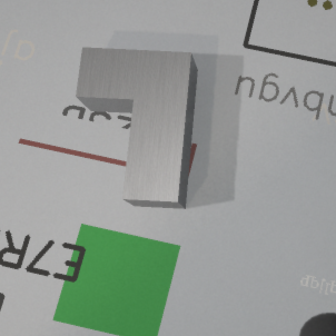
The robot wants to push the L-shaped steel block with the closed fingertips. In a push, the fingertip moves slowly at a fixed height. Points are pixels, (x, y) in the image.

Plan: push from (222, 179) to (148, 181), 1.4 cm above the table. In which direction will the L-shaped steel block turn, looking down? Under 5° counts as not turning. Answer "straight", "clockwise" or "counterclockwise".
clockwise
